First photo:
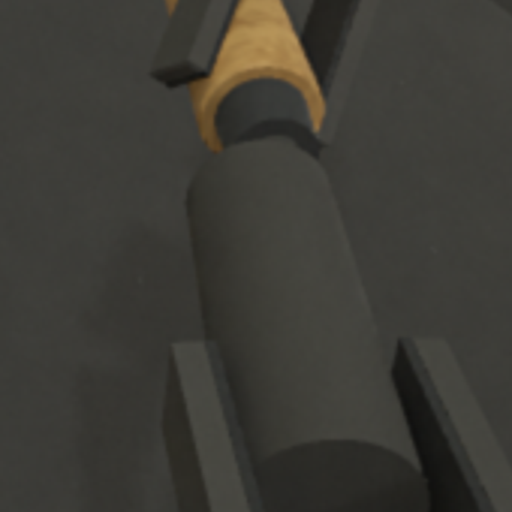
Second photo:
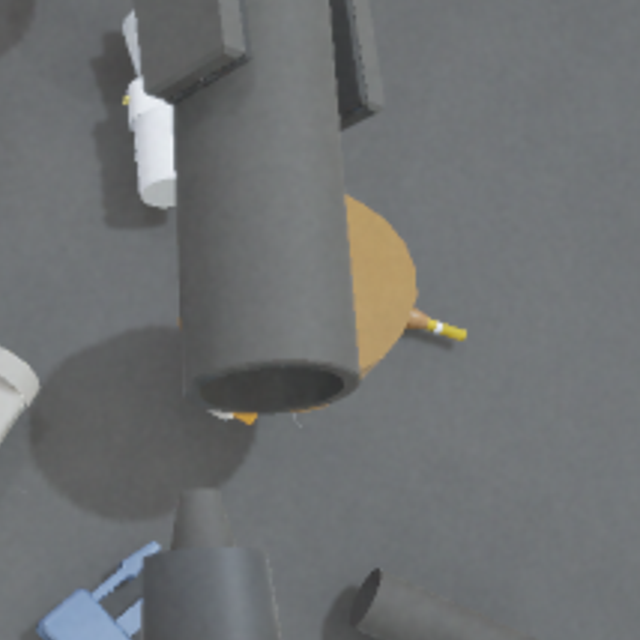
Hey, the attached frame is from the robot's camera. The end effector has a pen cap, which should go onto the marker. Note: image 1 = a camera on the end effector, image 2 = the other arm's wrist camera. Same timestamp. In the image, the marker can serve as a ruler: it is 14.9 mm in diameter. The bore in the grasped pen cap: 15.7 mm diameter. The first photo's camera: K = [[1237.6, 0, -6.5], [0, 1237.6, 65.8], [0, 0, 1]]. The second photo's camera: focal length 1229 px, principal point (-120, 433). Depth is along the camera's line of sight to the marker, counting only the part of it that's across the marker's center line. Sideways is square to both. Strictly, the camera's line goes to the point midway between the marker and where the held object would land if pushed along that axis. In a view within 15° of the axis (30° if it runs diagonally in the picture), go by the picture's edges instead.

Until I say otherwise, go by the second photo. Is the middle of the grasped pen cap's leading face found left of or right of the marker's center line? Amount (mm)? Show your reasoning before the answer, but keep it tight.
Leading end at (270, 390), marker at (198, 492)
Gap along the axis ≈ 11.6 mm
Pushed straight on, it lands at (279, 490)
Its miss has a component of 81.1 px right
Scale that way ≈ 9.37 px/mm
Offset = 81.1 / 9.37 = 8.7 mm
Final answer: 8.7 mm right
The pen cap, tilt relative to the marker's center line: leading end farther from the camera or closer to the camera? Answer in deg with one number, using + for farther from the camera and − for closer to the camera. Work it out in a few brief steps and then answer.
Leading end at (270, 390)
30 mm back along its center line: (255, 152)
If it were straight, that would be at (247, 149)
The difference has a component of 3.9 px farther from the camera
At about 3.8 px/mm, that's 3.9 / 3.8 = 1.0 mm
Its tail end leans asin(1.0 / 30) = 2° that way, so its leading end points closer to the camera
Final answer: -2
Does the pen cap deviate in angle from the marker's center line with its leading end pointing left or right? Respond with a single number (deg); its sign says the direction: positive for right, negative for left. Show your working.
Leading end at (270, 390)
30 mm back along its center line: (255, 152)
If it were straight, that would be at (247, 149)
The difference has a component of 8.1 px right
At about 8.79 px/mm, that's 8.1 / 8.79 = 0.9 mm
Its tail end leans asin(0.9 / 30) = 2° that way, so its leading end points left
Final answer: -2
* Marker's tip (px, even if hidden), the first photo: (284, 183)
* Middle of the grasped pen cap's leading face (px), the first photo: (257, 198)
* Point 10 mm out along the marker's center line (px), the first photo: (299, 226)
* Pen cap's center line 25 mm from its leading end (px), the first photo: (286, 324)
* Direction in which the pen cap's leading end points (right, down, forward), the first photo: [0.05, -0.50, 0.87]
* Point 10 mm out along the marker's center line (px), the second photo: (192, 406)
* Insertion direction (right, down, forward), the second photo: [0.01, 0.97, -0.25]
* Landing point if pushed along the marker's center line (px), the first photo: (242, 150)
